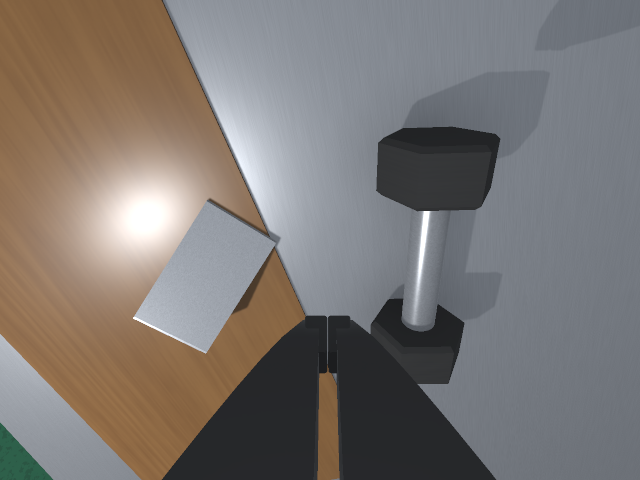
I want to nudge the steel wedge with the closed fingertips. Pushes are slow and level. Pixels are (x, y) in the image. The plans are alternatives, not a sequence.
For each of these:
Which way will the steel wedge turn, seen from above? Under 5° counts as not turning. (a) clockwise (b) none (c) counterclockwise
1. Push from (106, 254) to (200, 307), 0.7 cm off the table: c
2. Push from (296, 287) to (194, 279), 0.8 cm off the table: c
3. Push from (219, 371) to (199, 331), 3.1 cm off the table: b
